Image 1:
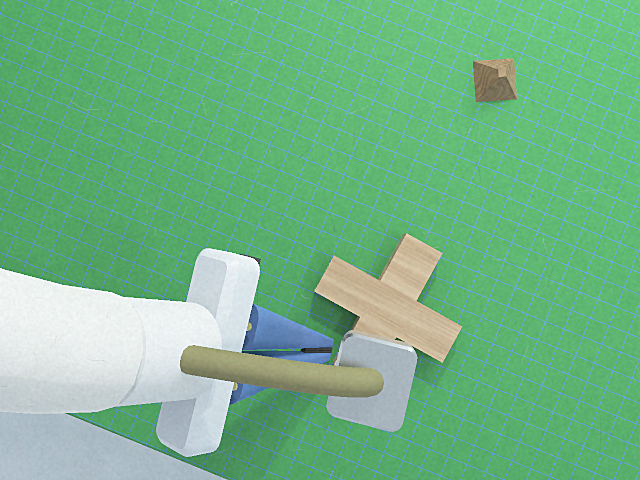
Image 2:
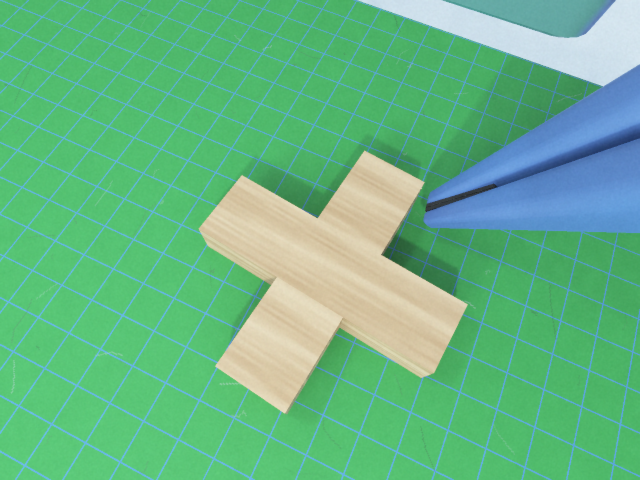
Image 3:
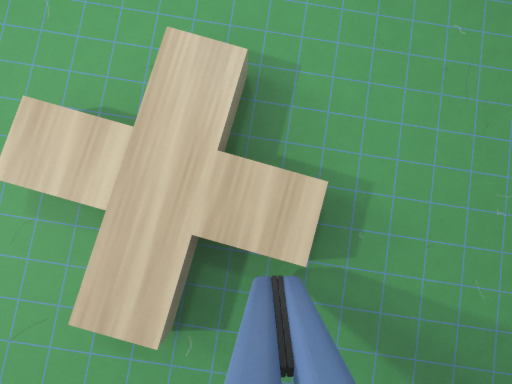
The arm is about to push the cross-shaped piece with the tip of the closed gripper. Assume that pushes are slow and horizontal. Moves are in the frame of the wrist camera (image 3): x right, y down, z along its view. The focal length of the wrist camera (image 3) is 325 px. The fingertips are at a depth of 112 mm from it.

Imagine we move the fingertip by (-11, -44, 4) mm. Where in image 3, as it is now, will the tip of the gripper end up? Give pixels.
(245, 153)

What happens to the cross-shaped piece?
It slides, and turns counterclockwise by about 30° (seen from above).
